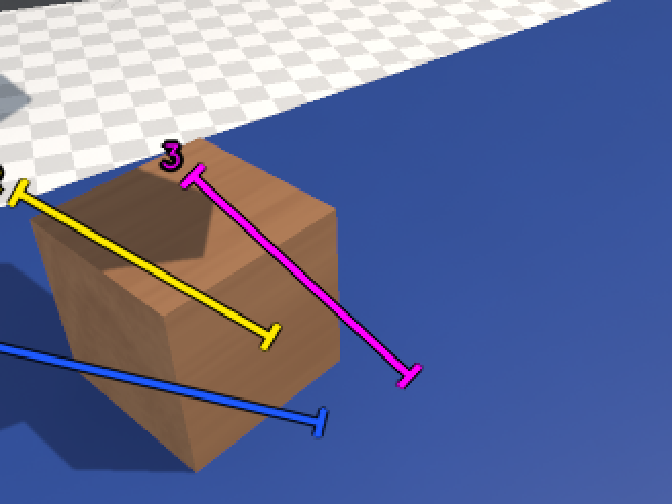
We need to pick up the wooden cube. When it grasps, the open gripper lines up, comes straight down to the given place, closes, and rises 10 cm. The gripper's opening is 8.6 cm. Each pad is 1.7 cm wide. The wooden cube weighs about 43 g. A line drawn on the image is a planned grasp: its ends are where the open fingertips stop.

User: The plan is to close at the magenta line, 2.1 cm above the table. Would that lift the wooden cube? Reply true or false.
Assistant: true
